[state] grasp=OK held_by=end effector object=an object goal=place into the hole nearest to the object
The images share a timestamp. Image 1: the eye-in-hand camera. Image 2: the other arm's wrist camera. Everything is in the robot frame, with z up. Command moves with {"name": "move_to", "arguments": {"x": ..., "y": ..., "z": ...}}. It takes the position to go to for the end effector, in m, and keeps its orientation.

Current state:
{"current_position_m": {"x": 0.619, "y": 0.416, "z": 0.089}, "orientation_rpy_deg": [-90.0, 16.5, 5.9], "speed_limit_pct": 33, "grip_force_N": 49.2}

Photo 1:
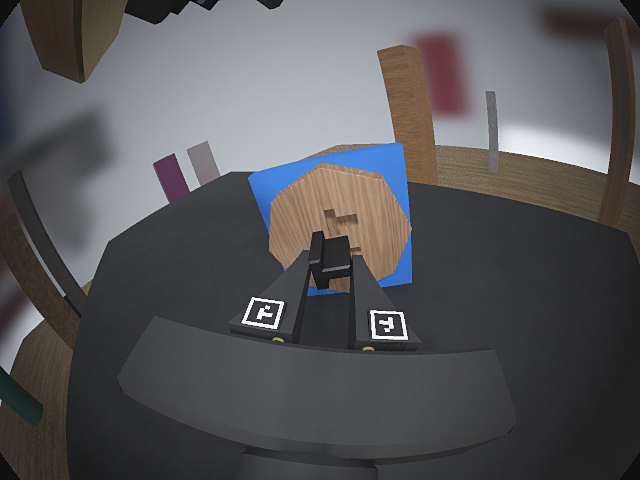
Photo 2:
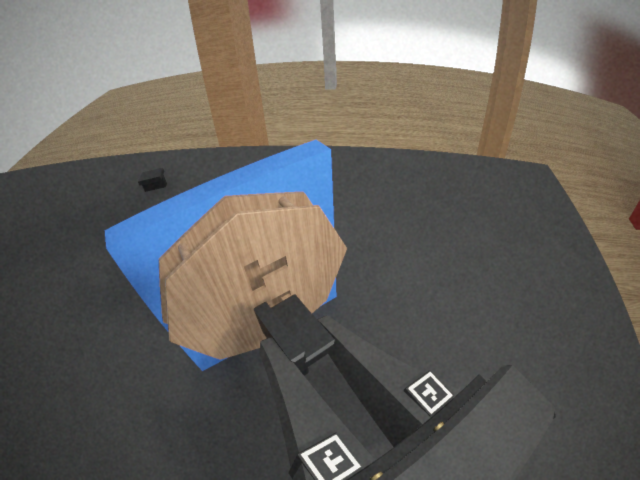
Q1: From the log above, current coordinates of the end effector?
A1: {"x": 0.619, "y": 0.416, "z": 0.089}
